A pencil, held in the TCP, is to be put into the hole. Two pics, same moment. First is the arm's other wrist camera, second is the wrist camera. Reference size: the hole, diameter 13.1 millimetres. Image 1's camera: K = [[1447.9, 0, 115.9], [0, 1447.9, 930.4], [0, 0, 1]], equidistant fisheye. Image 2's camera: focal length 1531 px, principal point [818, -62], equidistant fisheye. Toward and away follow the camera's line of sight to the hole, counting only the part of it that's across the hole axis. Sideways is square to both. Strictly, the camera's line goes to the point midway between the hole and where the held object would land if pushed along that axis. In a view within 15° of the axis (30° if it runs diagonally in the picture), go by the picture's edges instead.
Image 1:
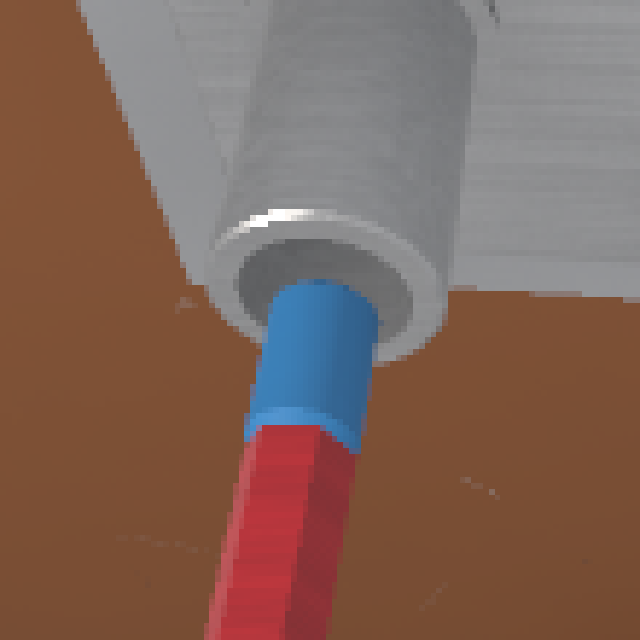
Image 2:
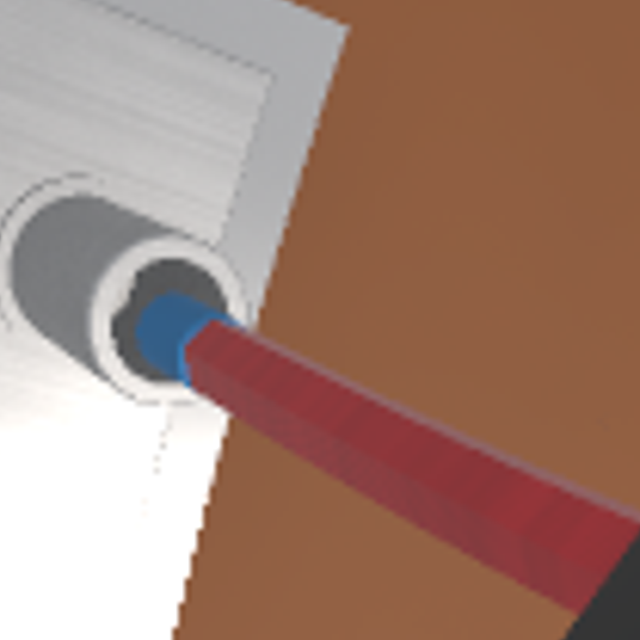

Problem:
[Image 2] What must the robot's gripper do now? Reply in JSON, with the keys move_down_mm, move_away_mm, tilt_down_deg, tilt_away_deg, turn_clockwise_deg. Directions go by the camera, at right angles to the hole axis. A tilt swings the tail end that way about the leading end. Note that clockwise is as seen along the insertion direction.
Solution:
{"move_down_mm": -0.7, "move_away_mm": 0.4, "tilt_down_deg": 0, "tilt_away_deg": 0, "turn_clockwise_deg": 0}
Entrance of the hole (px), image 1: [324, 296]
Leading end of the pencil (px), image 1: [327, 306]
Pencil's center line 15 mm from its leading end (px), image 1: [296, 474]
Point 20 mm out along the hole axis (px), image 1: [281, 523]
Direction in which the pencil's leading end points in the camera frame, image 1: [0.21, -0.95, 0.23]
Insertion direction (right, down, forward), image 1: [0.21, -0.95, 0.22]
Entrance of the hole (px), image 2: [170, 322]
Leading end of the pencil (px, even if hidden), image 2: [169, 329]
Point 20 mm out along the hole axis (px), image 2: [251, 366]
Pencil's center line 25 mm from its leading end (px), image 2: [273, 389]
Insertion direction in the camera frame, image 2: [-0.71, 0.01, 0.70]
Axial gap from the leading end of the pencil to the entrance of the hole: 1 mm
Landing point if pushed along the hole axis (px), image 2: [164, 327]
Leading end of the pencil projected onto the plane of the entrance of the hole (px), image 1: [329, 291]
